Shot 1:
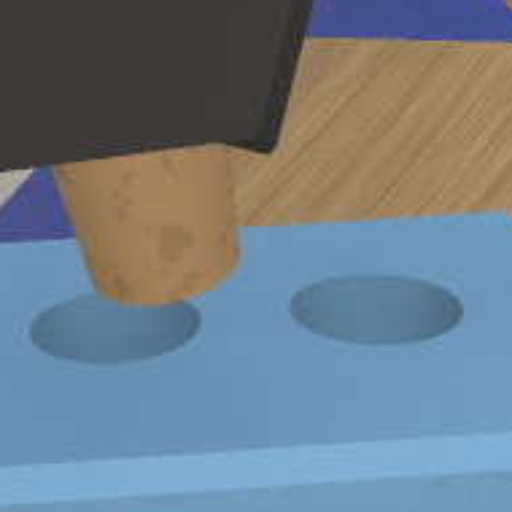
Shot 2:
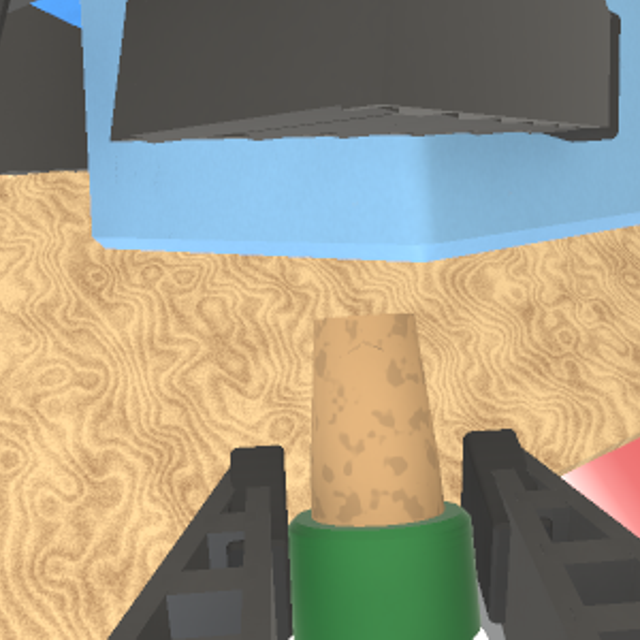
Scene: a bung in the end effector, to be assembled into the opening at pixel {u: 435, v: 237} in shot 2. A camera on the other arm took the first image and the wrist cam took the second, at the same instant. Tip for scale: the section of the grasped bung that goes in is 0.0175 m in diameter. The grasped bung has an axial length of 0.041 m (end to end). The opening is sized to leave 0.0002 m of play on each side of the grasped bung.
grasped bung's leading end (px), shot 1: (165, 263)
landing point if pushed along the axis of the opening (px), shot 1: (171, 366)
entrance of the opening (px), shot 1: (115, 323)
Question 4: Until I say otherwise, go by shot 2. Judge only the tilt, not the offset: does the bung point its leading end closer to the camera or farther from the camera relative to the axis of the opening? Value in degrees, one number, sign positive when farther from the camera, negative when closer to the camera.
11
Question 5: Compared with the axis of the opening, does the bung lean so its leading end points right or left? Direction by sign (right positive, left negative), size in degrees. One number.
-1
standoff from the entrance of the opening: 10 mm
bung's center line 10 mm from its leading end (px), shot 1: (144, 168)
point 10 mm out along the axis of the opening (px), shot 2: (440, 306)
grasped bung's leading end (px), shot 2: (363, 316)
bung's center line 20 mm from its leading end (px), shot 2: (374, 467)
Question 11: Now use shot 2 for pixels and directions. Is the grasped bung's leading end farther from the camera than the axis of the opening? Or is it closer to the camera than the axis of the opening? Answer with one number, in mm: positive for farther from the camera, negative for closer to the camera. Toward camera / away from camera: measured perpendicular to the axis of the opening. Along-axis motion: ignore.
-4
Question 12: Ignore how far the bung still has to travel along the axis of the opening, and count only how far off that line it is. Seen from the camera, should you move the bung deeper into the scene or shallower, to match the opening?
Deeper
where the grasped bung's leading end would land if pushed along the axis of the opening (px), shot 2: (359, 243)
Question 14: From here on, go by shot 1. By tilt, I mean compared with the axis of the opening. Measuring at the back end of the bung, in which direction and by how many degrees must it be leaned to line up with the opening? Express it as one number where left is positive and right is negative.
-8°
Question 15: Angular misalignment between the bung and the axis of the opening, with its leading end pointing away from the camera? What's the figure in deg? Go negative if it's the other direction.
8
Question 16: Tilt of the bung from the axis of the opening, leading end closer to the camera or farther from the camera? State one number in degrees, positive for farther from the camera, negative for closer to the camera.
8
